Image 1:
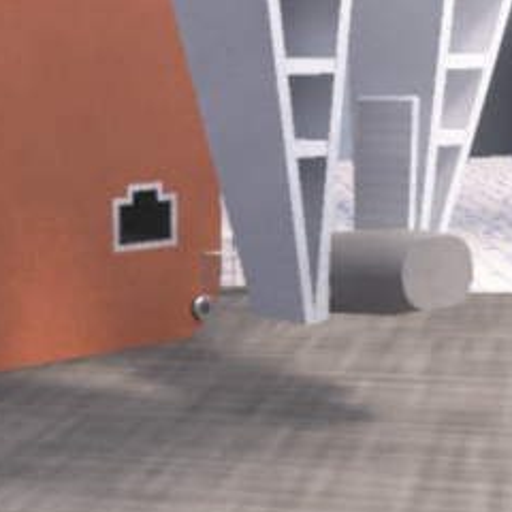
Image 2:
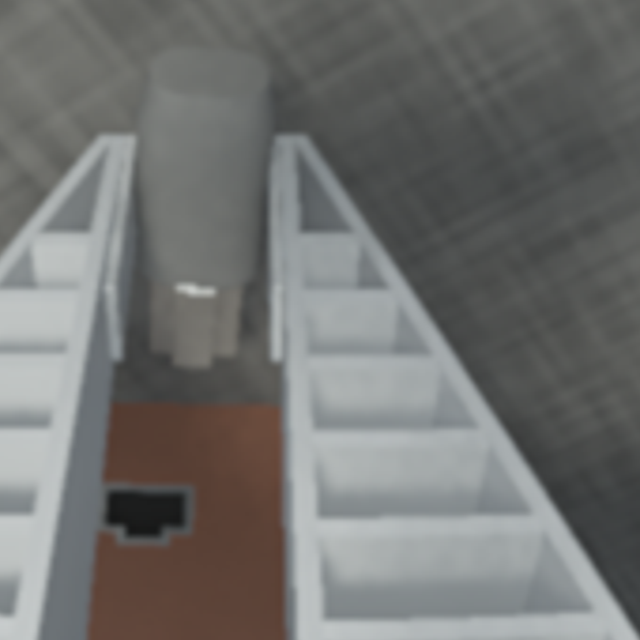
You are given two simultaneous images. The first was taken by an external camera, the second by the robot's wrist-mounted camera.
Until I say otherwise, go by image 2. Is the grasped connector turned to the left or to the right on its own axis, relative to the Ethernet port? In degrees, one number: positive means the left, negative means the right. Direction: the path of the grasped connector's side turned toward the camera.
0

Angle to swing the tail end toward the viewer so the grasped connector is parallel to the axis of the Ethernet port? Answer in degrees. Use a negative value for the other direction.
-6

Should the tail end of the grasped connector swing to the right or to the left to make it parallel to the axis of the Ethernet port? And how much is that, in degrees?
Left, 2 degrees

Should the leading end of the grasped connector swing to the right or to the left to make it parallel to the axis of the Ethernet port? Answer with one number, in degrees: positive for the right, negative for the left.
+2

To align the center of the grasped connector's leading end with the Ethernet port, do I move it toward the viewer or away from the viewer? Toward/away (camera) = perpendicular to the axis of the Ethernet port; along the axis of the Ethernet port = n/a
Toward
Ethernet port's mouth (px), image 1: (145, 222)
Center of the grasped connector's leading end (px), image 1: (229, 270)
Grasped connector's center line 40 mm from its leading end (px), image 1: (413, 272)
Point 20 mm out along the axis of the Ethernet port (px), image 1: (218, 230)
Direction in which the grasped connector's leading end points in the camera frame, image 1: [-0.53, -0.09, 0.84]
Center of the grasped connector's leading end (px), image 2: (193, 337)
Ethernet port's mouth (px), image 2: (145, 508)
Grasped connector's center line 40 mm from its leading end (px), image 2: (207, 103)
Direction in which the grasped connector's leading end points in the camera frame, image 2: [-0.07, 0.74, 0.67]
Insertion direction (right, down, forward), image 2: [-0.02, 0.80, 0.60]
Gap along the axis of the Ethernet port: 31 mm
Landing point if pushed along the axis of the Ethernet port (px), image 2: (194, 485)
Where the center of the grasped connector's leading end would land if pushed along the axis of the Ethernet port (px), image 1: (113, 254)

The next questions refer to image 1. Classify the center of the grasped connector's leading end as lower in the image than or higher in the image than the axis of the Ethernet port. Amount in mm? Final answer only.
Lower, 6 mm
